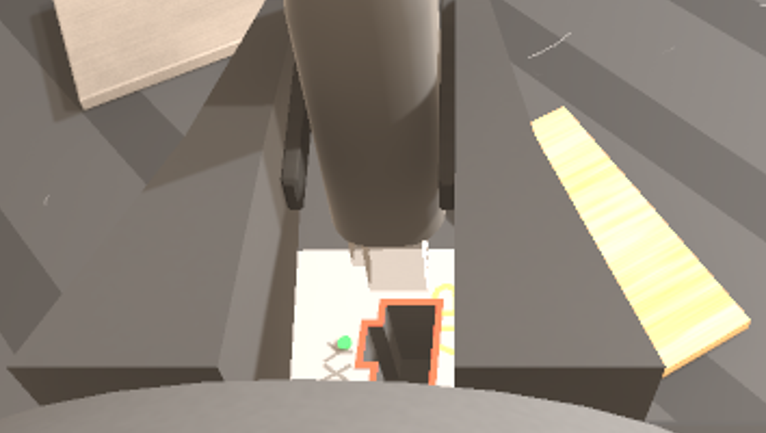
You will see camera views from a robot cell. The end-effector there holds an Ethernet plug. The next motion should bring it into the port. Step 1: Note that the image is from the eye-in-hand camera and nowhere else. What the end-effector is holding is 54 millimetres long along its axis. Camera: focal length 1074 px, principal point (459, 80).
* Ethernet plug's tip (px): (400, 248)
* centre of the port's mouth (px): (406, 343)
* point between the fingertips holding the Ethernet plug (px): (380, 12)
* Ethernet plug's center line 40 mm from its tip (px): (369, 23)
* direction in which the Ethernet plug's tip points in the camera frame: [0.03, 0.63, 0.78]
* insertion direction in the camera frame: [0.11, 0.69, 0.72]
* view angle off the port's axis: 31°
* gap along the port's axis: 23.6 mm
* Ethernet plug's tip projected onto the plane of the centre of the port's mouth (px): (426, 349)
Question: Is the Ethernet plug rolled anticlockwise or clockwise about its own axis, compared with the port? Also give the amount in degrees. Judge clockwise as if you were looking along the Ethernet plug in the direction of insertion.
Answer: anticlockwise, 4°
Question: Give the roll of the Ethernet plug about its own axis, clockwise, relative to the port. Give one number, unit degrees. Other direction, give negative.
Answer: -4
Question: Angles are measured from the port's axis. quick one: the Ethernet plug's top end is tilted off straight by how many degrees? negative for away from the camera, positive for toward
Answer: +6°
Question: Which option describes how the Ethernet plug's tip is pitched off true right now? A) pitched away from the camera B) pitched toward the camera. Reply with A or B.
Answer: A
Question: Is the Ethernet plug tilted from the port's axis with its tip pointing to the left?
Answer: yes
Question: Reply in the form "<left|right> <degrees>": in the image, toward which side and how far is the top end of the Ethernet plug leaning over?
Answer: right 3
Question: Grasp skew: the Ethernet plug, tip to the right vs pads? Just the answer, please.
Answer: yes
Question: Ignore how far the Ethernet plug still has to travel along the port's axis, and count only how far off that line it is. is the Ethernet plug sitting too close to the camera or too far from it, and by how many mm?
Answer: too close to the camera, 1.7 mm
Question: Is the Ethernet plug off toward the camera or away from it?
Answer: toward
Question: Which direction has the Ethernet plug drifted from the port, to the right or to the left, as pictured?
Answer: It has drifted to the right.
